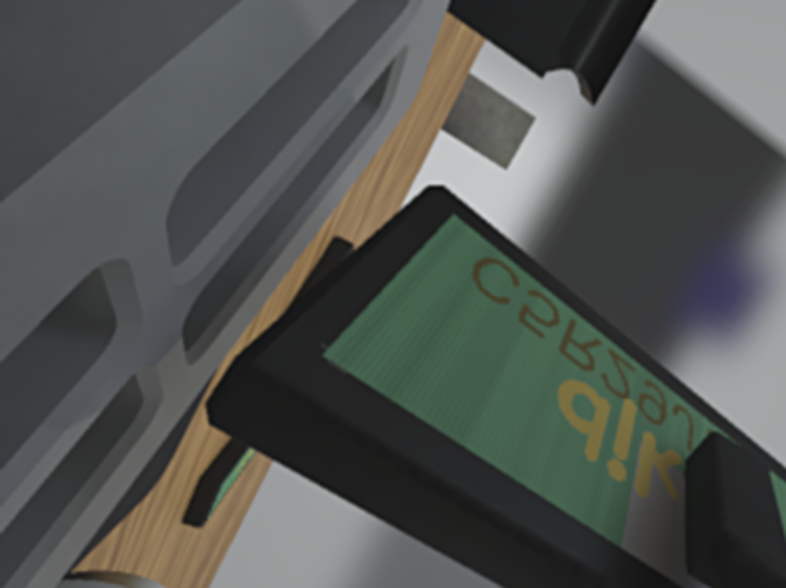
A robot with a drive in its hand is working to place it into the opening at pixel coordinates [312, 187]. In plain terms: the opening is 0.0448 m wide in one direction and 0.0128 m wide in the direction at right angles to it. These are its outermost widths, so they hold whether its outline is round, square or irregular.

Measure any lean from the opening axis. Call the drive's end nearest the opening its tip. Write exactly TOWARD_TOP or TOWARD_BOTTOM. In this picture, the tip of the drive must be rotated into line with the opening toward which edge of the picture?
TOWARD_BOTTOM
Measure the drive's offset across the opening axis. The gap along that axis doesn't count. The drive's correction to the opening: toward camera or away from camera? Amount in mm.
Away from camera, 4 mm.
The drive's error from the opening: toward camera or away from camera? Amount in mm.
Toward camera, 4 mm.
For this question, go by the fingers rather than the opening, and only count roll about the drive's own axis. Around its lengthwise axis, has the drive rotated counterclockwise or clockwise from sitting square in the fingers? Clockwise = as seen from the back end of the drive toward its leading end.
Counterclockwise
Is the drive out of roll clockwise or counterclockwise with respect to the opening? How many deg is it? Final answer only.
Clockwise, 19.4°
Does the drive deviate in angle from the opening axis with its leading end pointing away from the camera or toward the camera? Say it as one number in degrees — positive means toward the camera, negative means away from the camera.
0.4
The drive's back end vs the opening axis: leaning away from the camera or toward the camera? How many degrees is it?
Away, 0.4°
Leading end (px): (339, 271)
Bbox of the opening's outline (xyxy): [187, 44, 408, 363]
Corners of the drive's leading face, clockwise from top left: (234, 356), (428, 184), (400, 221), (203, 403)
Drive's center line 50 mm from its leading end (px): (655, 495)
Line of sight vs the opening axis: 78.9°
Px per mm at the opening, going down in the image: 8.5
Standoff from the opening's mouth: 7 mm
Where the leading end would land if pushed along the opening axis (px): (271, 238)
